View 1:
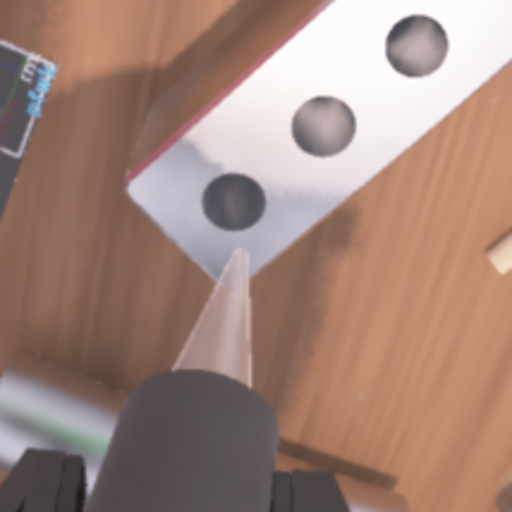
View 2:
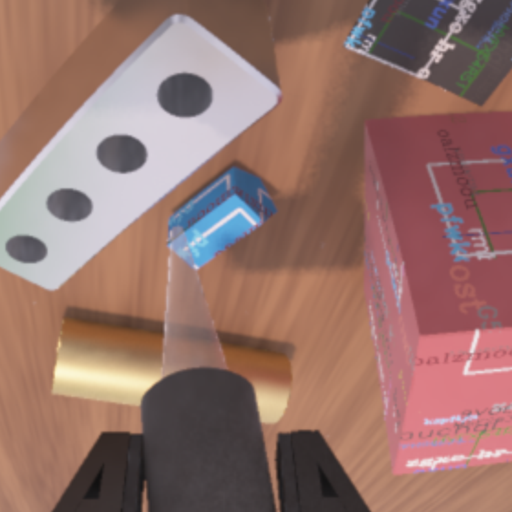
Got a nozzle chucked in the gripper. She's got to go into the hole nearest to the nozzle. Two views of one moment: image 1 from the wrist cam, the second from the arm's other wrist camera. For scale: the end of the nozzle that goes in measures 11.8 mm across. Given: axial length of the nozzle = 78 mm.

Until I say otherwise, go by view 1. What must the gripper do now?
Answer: Tilt the nozzle's tail end 6° to the right and 4° toward the viewer, pivoting on its leading end. Shift the nozzle 1 mm to the left and 7 mm away from the viewer. Then slide it straight in.
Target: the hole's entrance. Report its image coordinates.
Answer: [233, 202]
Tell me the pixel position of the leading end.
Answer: [240, 255]
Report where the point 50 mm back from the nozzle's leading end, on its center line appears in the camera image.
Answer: [183, 493]
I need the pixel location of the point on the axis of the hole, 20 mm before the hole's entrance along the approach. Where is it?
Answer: [232, 248]
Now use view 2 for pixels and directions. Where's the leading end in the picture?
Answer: [177, 230]
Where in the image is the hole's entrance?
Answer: [185, 95]
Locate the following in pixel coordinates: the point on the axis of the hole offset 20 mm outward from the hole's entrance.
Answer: [182, 149]
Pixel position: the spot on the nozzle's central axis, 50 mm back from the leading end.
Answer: [205, 460]
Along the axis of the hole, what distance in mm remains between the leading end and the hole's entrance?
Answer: 36 mm
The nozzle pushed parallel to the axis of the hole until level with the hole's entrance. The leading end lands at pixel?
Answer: [181, 120]
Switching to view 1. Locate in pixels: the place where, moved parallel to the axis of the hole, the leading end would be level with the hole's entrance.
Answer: [241, 169]
